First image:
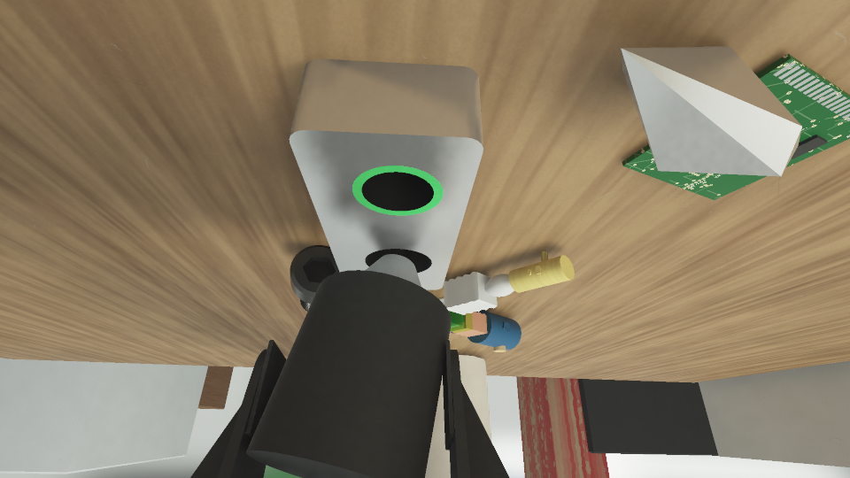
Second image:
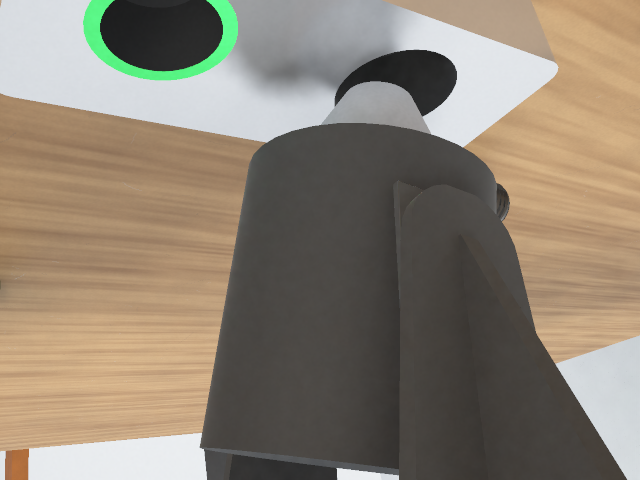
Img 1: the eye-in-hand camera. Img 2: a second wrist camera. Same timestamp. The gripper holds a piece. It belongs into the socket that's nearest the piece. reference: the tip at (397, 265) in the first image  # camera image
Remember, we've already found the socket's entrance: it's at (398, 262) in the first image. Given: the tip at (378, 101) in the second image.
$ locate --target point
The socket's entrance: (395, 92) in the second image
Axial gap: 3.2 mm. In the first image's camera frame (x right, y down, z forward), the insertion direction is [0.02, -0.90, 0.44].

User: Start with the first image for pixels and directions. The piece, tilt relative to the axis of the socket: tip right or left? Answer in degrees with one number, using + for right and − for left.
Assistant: +11
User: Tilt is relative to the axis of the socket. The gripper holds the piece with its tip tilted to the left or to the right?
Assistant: The tip is tilted to the right.
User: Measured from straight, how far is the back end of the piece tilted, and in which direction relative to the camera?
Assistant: 13°, toward the camera
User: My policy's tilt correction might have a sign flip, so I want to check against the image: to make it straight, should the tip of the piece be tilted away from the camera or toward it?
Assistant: The tip should be tilted toward the camera.
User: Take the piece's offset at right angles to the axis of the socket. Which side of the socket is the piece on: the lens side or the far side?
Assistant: the lens side
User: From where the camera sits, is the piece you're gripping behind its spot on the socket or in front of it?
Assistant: In front
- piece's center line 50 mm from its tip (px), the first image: (352, 414)
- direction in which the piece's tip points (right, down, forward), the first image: [0.20, -0.76, 0.62]
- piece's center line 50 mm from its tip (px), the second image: (352, 366)
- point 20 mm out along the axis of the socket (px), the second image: (420, 181)
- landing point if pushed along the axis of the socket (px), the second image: (374, 88)
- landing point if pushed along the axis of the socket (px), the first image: (397, 257)
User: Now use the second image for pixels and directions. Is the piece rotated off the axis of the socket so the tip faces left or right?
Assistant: right
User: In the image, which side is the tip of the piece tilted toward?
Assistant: Right
